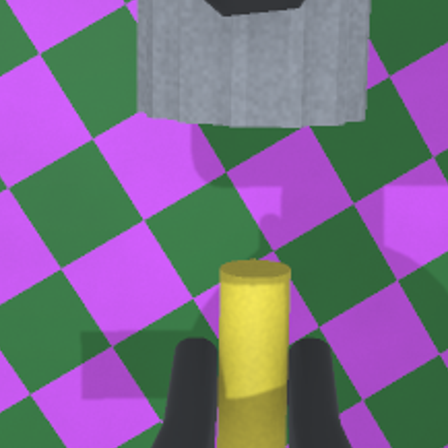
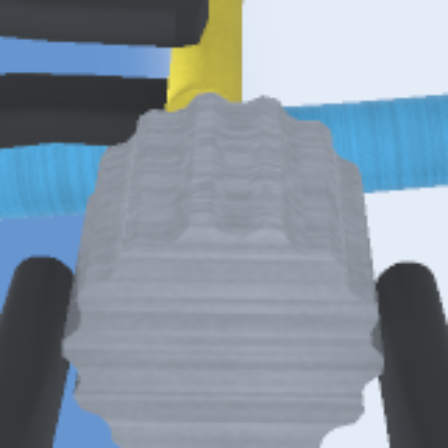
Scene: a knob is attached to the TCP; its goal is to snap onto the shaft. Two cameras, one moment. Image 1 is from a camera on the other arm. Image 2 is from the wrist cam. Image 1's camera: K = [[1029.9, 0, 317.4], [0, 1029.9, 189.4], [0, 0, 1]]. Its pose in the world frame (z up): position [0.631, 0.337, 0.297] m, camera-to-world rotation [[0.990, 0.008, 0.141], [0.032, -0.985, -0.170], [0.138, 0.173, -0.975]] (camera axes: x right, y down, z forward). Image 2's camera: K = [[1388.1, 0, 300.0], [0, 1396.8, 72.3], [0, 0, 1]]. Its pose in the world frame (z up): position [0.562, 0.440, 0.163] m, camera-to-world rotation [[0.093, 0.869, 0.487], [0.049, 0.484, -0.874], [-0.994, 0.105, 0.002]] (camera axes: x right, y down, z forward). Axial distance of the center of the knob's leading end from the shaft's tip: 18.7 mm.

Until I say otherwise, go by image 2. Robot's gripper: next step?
Shift the knob 2.9 mm left and 1.0 mm to the far side. Then slide it straight on.
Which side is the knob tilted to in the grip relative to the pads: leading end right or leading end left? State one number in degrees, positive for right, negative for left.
0
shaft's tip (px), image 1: [255, 268]
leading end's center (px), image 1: [252, 113]
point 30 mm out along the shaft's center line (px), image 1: [261, 20]
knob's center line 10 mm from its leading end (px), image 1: [254, 30]
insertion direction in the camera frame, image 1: [-0.03, 0.98, 0.19]
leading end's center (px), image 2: [227, 212]
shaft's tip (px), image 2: [203, 122]
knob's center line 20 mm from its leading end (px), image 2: [224, 345]
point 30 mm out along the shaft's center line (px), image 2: [194, 290]
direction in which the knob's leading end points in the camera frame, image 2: [-0.03, -0.49, 0.87]
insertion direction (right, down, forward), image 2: [-0.03, -0.49, 0.87]
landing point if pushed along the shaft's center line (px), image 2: [229, 116]
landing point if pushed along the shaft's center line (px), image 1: [249, 262]
